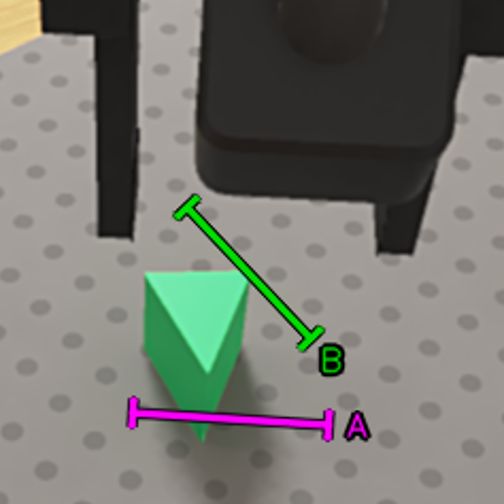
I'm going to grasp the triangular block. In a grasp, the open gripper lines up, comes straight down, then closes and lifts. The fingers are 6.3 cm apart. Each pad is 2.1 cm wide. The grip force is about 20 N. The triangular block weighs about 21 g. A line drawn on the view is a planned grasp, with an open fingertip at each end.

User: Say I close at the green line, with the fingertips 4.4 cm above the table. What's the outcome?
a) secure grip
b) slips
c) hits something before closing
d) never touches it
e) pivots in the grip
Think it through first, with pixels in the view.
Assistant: Open fingertips: [187, 207] and [310, 338]
Way in: clear.
Between the pads: nothing. They close 0.9 cm short of it.
Answer: d
